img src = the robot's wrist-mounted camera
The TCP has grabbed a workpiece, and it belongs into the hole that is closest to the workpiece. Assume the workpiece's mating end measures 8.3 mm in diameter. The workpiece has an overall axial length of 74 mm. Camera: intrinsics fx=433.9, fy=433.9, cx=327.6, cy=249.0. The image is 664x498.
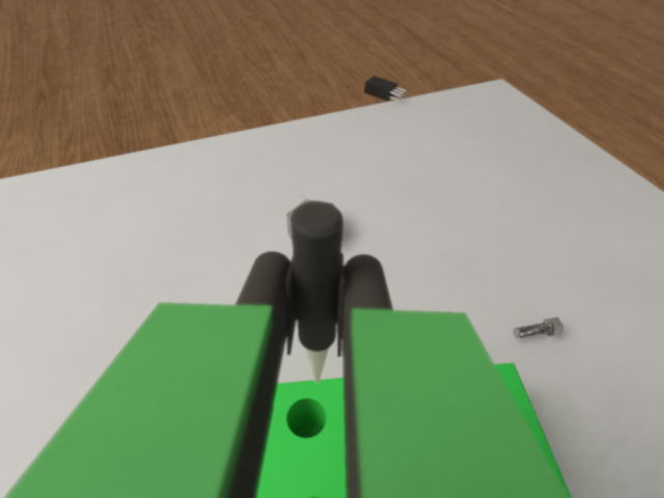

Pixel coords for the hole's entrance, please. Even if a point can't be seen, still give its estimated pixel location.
(306, 417)

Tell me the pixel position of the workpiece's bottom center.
(317, 380)

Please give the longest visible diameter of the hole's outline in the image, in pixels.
41 px

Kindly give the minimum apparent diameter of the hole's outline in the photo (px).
39 px

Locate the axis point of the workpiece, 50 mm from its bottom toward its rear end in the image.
(317, 288)

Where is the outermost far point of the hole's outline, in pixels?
(306, 398)

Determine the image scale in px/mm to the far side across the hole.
2.5

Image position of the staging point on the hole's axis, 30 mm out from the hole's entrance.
(305, 383)

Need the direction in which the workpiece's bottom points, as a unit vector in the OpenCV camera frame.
[-0.02, 0.67, 0.74]

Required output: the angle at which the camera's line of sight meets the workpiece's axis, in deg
26°

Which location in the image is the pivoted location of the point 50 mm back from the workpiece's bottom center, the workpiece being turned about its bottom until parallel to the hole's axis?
(317, 287)

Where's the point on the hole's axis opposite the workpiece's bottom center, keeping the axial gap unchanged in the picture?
(304, 372)

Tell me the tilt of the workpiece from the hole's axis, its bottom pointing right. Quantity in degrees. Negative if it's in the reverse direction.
0

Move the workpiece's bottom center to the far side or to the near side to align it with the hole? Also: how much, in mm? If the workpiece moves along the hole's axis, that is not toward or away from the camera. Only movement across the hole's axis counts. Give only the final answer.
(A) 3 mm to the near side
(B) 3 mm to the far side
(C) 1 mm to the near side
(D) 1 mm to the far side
B

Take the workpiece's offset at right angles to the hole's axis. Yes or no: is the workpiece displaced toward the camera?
Yes

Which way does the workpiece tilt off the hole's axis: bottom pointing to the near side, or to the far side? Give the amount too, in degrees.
0°
